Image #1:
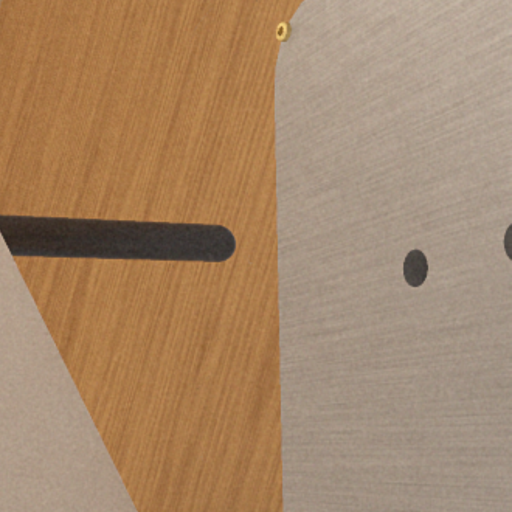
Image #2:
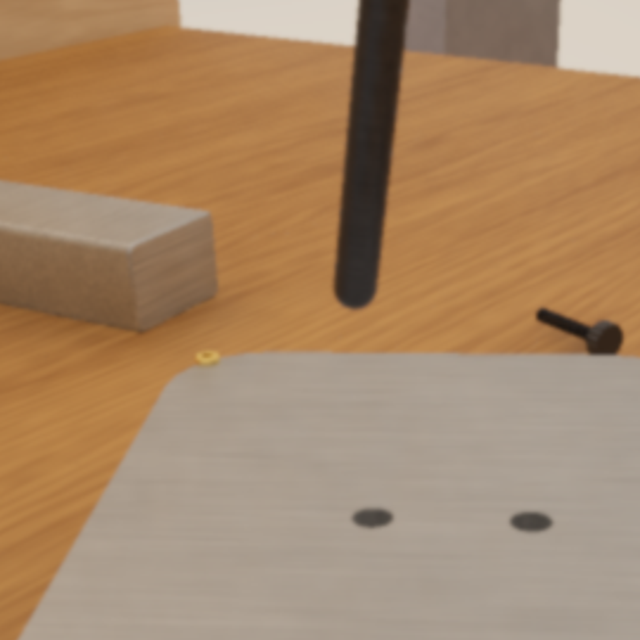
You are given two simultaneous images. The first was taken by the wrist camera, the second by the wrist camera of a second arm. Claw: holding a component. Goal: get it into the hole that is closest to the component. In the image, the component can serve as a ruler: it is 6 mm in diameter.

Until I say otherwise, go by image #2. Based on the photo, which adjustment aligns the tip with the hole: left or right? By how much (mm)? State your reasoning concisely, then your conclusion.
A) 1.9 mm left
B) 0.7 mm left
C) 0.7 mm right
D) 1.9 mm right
Tip at [353, 306], hole at [372, 517]
Gap along the axis ≈ 33.0 mm
Pushed straight in, it lands at [360, 522]
Its miss has a component of 12.7 px left
Scale that way ≈ 6.76 px/mm
Offset = 12.7 / 6.76 = 1.9 mm
Answer: D
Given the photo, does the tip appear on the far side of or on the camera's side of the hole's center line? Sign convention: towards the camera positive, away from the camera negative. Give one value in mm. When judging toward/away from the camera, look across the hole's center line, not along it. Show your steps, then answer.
Image #2: tip at [353, 306], hole at [372, 517]
Image #1: tip at [231, 243], hole at [415, 268]
Let g be the gap along the axis, d the offset away from image #2's camera, and s the offset to the right in image #2
s ≈ -1.9 mm
In image #2 it looks 28.4 mm out along the axis: 0.88 g + 0.47 d = 28.4
In image #1 it looks 2.1 mm across the axis (down is positive): -0.92 d - 0.4 s = 2.1
Solving: g = 33.1 mm, d = -1.5 mm
Answer: 1.5
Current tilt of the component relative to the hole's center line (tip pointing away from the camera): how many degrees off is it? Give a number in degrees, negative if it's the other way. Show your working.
If it were straight, the component would be seen about 71° from end-on
It's seen about 60° from end-on
Its back end leans 71 - 60 = 11° towards the camera, so its tip points away from the camera
Answer: 11
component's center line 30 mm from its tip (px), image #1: [70, 237]
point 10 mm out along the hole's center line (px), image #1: [362, 257]
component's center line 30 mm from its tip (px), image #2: [375, 84]
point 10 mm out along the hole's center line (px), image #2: [371, 456]
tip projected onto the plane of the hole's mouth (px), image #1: [409, 279]
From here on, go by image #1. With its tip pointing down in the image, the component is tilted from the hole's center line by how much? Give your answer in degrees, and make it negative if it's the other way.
-7
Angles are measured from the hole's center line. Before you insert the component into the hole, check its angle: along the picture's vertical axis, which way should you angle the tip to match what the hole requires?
Down
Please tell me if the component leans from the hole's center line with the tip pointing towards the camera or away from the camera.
away
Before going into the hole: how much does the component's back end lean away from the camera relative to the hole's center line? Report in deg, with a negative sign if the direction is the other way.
-11
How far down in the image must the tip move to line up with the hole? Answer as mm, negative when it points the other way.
-2.1
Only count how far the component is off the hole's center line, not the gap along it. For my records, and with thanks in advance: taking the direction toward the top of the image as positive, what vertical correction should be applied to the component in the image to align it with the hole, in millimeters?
+2.1 mm
